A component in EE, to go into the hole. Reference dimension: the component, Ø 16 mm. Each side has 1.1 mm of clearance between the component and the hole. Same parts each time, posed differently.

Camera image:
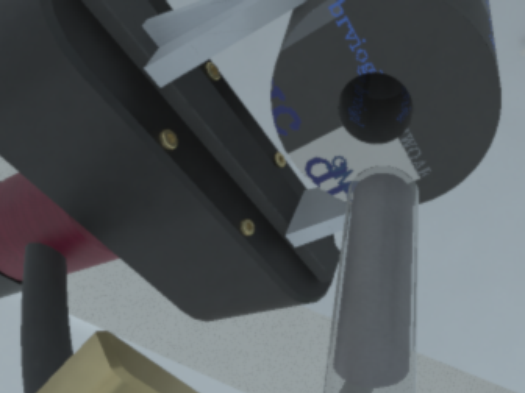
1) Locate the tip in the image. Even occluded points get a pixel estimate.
(383, 193)

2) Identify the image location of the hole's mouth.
(375, 110)

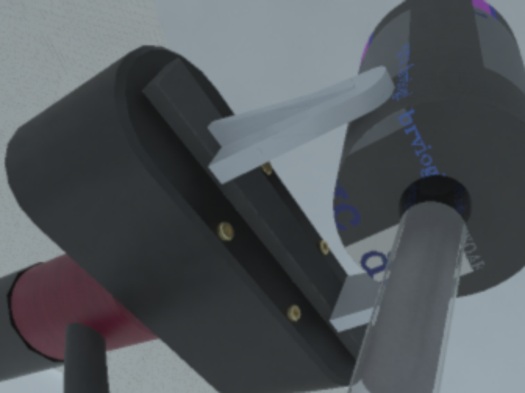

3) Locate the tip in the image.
(432, 229)

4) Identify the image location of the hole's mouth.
(434, 208)

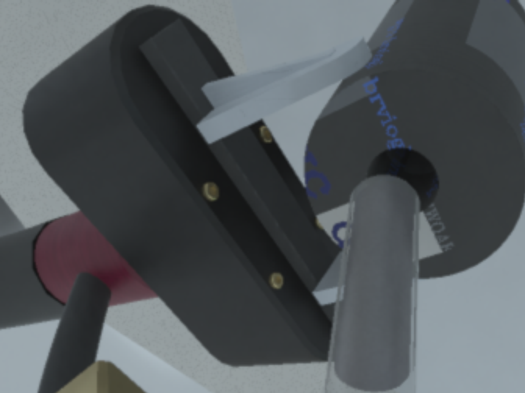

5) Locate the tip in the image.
(384, 203)

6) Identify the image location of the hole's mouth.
(402, 183)

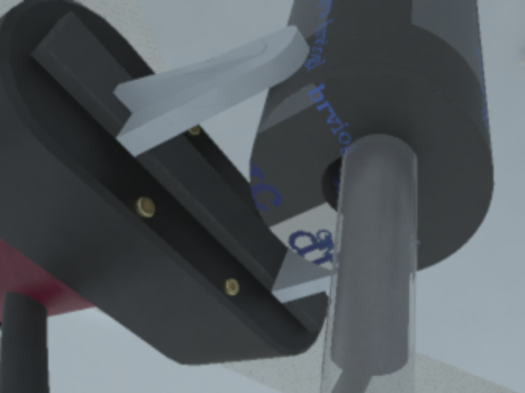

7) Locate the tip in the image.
(380, 162)

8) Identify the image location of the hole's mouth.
(360, 188)

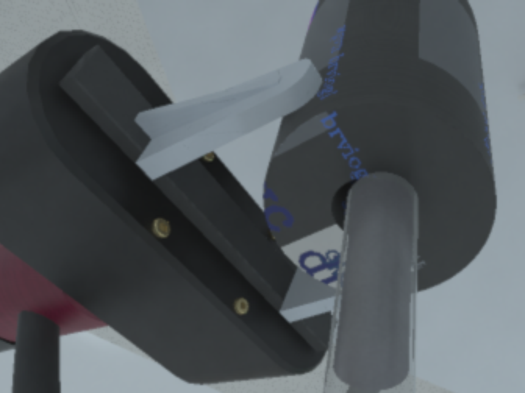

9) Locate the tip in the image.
(383, 200)

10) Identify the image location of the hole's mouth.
(368, 210)
